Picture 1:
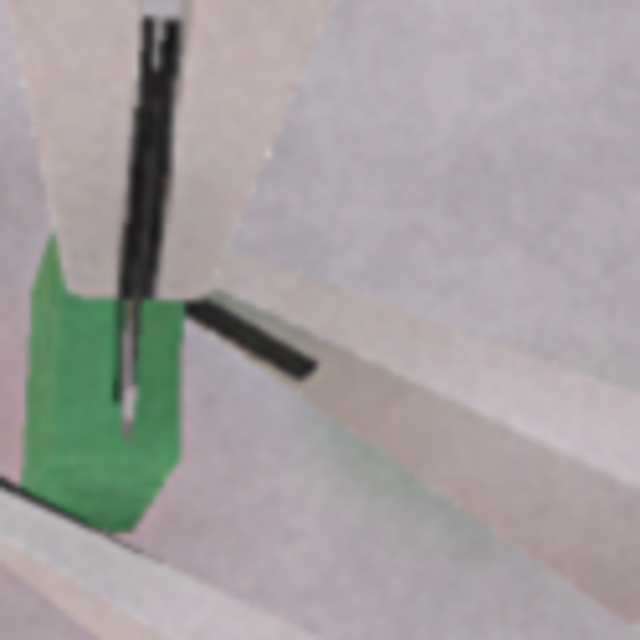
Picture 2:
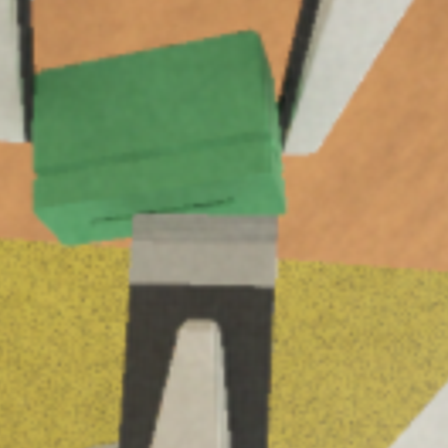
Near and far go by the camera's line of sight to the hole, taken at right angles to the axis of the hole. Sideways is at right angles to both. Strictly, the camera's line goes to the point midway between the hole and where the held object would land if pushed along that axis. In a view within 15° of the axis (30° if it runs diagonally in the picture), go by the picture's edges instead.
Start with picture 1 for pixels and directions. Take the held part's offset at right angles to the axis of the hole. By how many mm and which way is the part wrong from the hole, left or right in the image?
3 mm right
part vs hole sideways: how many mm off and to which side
3 mm, right
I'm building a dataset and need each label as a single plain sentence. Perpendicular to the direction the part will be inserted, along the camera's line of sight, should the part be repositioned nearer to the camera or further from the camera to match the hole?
It should be repositioned further from the camera.
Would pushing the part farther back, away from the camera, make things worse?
No
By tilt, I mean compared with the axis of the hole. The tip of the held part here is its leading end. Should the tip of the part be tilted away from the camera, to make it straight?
Yes
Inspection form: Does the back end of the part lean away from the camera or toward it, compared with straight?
The back end leans 4.6° away from the camera.
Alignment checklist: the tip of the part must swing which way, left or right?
left
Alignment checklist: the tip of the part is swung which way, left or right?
right
